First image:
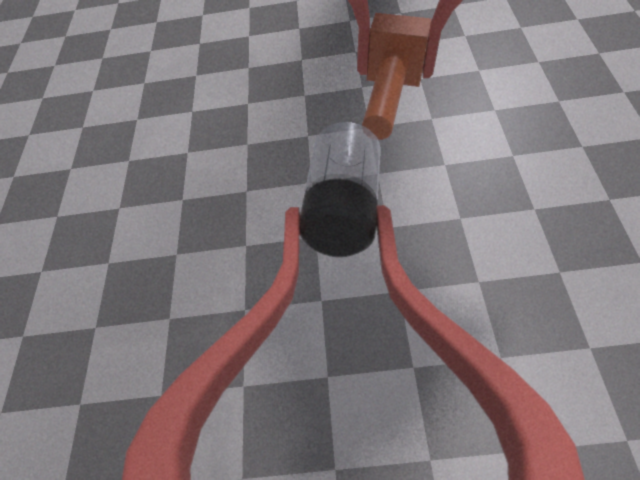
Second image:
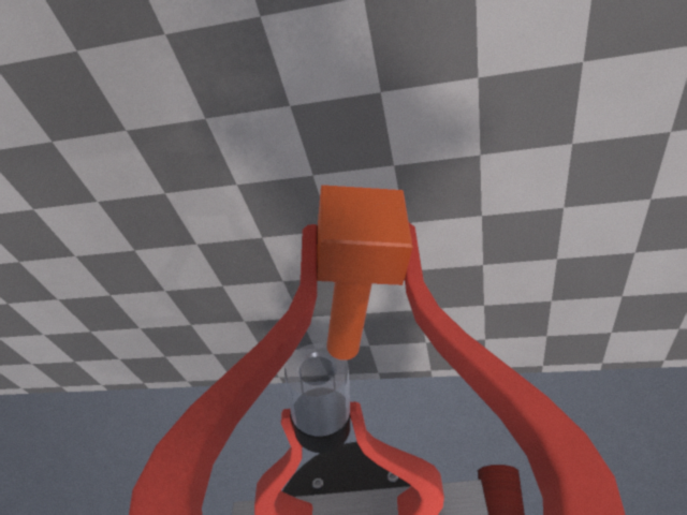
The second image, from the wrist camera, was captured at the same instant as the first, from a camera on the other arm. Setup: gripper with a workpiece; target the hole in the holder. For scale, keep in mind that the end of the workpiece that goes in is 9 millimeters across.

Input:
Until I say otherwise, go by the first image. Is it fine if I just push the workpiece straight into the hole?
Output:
No. Swing the workpiece's rear end 7.0 degrees left and 3.6 degrees away from the camera, pivoting on its leading end. Shift the workpiece 7.8 mm left and 0.7 mm away from the camera. Then slide it straight in.
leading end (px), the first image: (376, 129)
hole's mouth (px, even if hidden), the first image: (347, 150)
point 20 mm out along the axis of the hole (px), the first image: (352, 109)
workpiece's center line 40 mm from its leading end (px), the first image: (396, 54)
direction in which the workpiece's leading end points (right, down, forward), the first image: [-0.24, 0.77, -0.59]
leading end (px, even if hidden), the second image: (342, 347)
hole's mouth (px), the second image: (316, 368)
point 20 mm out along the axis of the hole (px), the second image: (311, 322)
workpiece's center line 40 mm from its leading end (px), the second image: (359, 242)
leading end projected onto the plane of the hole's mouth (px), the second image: (343, 369)
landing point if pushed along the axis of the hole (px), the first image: (375, 150)

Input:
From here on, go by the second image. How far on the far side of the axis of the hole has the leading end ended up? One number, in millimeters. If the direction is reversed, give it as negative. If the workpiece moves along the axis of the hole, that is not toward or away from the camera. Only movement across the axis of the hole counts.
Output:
-0.9

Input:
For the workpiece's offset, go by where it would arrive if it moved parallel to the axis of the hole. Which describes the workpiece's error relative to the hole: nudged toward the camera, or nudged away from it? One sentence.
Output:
It's nudged toward the camera.
